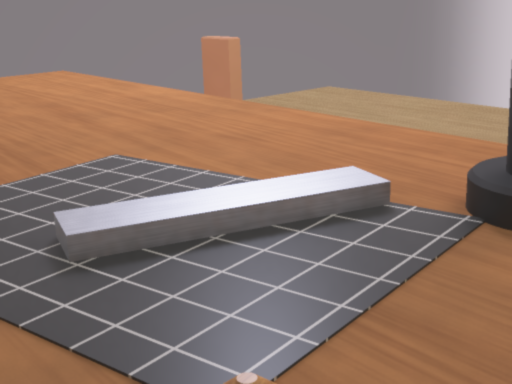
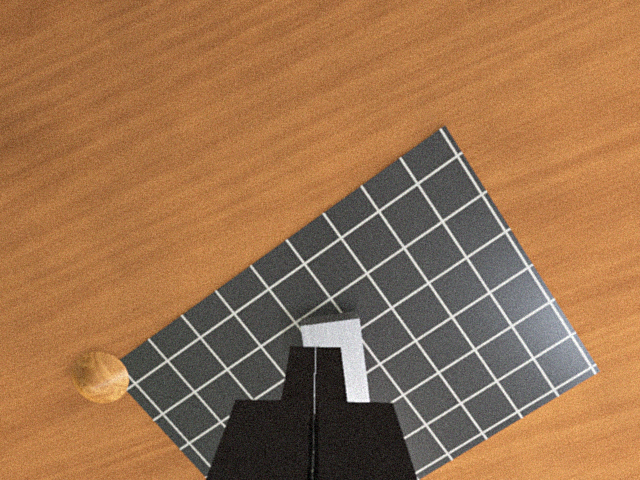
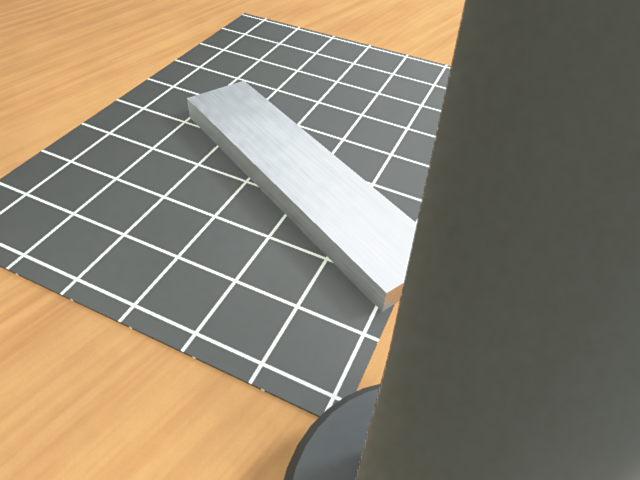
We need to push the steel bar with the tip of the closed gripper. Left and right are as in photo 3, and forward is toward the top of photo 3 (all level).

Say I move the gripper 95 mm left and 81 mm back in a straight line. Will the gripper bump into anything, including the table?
No.
